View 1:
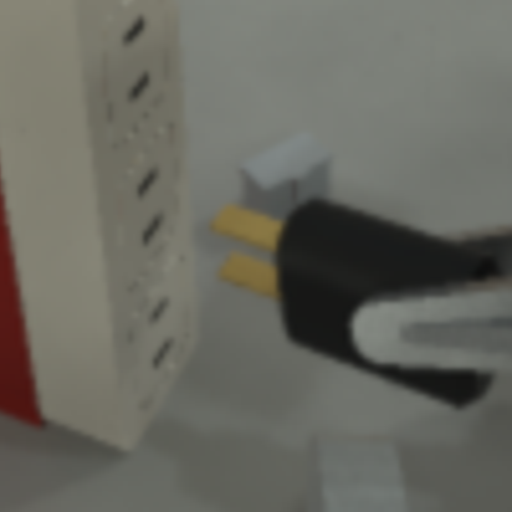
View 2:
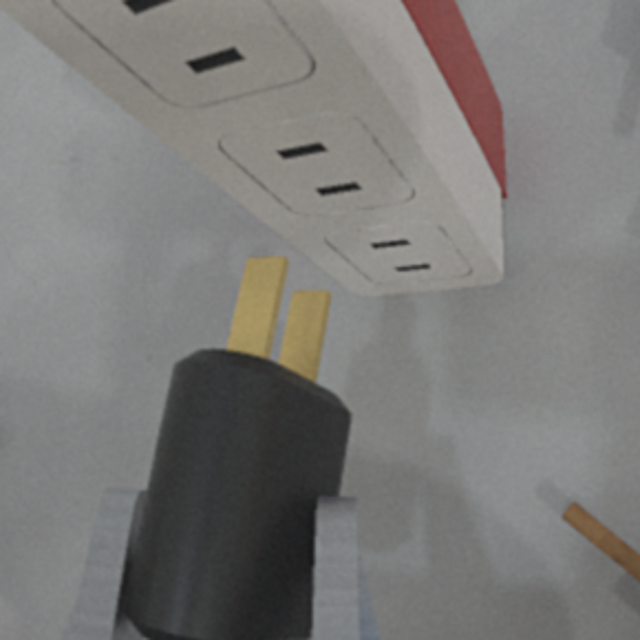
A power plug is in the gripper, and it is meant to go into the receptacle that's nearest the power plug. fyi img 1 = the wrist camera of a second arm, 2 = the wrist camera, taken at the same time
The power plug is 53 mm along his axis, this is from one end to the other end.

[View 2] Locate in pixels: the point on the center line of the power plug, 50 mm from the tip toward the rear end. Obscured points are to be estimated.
(226, 620)
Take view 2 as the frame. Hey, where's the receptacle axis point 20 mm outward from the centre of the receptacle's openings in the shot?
(310, 292)
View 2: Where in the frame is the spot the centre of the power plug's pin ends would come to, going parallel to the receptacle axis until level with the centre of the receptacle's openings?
(301, 173)
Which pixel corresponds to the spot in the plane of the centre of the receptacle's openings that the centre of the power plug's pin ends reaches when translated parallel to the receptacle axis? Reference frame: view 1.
(141, 215)
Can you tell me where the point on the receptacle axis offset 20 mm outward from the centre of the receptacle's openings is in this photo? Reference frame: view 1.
(242, 234)
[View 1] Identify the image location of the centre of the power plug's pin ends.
(221, 240)
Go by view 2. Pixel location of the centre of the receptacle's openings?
(320, 170)
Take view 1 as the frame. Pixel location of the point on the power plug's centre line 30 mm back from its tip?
(366, 292)
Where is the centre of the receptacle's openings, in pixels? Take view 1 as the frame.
(149, 206)
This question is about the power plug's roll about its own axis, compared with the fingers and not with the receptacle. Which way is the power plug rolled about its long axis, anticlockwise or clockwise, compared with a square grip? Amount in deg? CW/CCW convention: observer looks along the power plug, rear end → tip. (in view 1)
anticlockwise, 26 deg
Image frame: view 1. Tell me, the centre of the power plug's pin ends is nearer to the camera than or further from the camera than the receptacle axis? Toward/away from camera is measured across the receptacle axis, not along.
nearer
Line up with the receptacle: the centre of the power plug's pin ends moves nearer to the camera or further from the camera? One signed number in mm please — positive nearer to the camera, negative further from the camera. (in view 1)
-2
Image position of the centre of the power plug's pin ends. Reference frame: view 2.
(291, 275)
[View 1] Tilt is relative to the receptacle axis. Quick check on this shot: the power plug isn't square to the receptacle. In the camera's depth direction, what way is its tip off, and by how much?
Away from the camera, 6°
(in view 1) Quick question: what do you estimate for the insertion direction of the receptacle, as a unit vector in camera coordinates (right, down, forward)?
[-0.89, -0.21, 0.41]
